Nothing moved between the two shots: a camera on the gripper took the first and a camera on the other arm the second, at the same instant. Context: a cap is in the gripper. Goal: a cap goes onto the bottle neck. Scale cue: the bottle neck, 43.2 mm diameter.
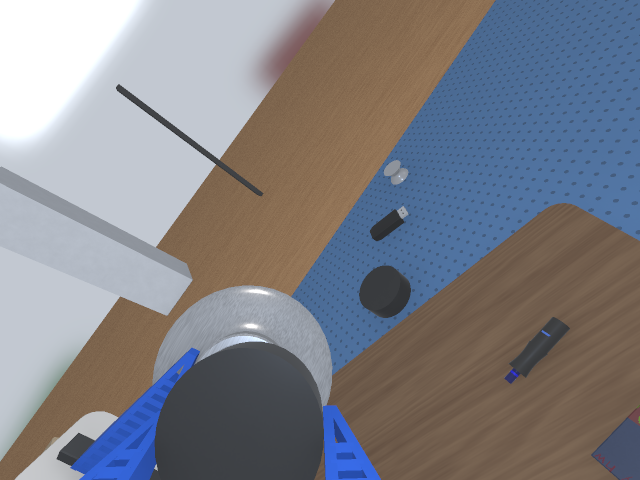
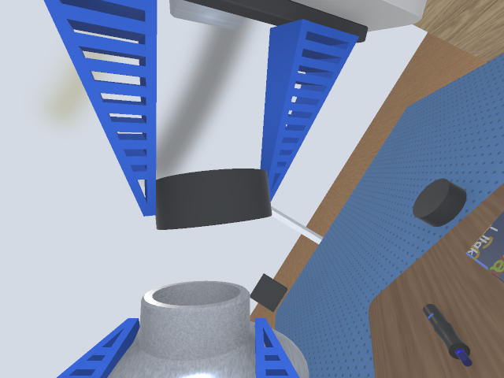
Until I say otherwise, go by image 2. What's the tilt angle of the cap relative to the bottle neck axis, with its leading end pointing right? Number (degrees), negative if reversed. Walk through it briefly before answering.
Leading end at (216, 221)
10 mm back along its center line: (213, 198)
If it were straight, that would be at (216, 198)
The difference has a component of 2.9 px left
At about 2.34 px/mm, that's 2.9 / 2.34 = 1.2 mm
Its rear end leans asin(1.2 / 10) = 7° that way, so its leading end points right
So: 7
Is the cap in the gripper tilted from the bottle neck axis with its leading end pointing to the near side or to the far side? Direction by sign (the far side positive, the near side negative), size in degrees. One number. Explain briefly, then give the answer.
If it were straight, the cap would be seen about 90° from end-on
It's seen about 88° from end-on
Its rear end leans 90 - 88 = 2° to the near side, so its leading end points to the far side
So: 2
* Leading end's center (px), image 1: (252, 414)
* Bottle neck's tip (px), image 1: (241, 386)
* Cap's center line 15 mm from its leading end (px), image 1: (242, 431)
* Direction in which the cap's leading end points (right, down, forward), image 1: [-0.01, 0.20, 0.98]
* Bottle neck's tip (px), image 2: (197, 292)
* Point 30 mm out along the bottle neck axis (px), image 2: (199, 219)
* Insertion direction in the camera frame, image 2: [0.00, 0.99, -0.13]
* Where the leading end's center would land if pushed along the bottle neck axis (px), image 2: (214, 292)
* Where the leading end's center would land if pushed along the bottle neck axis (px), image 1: (256, 393)
